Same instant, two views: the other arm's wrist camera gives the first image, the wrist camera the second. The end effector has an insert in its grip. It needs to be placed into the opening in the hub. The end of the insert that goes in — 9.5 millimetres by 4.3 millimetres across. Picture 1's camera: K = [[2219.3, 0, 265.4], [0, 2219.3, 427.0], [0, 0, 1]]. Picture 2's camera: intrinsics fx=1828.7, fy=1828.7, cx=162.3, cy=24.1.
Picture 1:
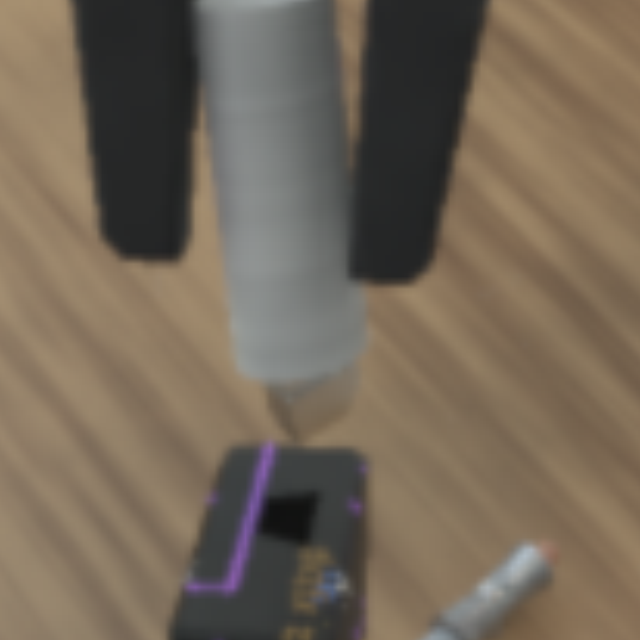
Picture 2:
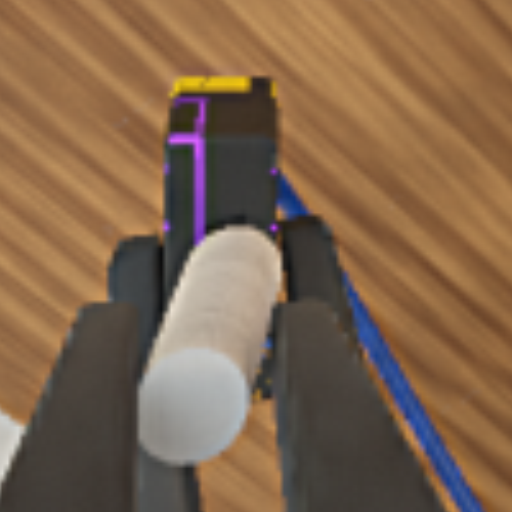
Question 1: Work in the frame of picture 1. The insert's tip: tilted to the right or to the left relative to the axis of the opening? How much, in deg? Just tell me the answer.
6° right
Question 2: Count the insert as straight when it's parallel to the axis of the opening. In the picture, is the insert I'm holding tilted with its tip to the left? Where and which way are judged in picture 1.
No
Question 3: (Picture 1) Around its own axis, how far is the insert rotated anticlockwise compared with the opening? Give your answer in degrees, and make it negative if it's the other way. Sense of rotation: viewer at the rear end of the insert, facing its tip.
-32
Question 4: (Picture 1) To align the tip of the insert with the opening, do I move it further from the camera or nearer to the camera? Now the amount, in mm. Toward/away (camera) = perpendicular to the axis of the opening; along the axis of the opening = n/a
2.8 mm nearer
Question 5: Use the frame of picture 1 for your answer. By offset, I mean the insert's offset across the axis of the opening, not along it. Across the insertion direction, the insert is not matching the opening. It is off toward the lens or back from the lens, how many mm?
Back from the lens, 2.8 mm.
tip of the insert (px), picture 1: (310, 426)
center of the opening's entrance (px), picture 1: (286, 516)
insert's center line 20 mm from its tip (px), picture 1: (287, 212)
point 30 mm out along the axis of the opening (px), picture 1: (285, 196)
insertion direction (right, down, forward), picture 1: [0.01, 0.90, 0.45]
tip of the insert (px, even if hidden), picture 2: (239, 253)
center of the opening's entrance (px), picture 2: (225, 252)
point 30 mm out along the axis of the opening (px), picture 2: (218, 364)
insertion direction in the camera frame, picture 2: [0.06, -0.27, 0.96]
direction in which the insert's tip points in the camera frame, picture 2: [0.16, -0.26, 0.95]
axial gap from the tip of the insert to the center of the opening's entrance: 7.5 mm
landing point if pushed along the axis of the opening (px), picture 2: (240, 229)
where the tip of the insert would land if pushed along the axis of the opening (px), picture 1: (310, 501)
